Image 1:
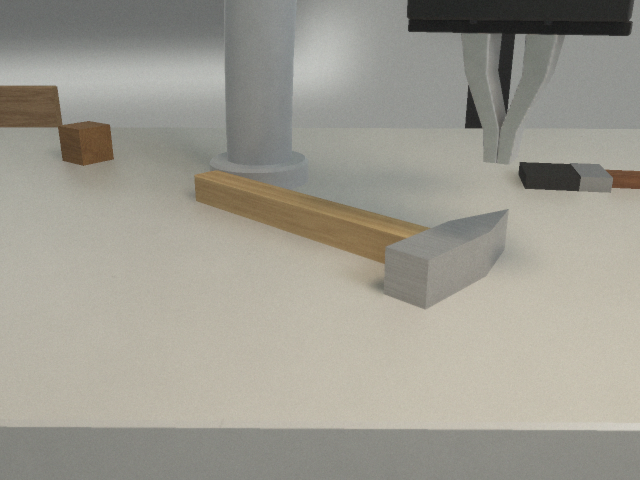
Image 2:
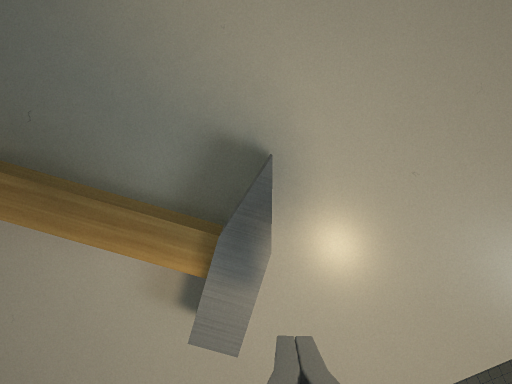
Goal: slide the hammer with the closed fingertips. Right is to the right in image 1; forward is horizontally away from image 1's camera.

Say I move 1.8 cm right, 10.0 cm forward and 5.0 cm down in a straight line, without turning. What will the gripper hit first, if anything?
Nothing
